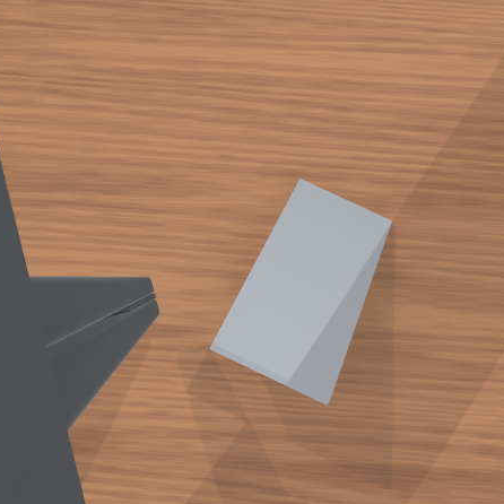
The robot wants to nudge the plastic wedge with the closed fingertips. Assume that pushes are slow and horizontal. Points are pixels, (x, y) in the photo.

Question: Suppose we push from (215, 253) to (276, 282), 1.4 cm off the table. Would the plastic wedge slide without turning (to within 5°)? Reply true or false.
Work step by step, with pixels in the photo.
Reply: In the photo, it goes mostly right.
The center of mass is at (302, 296).
The push's line passes through the center of mass.
Pushing right, through the center of mass, slides it with almost no turn.
Answer: true
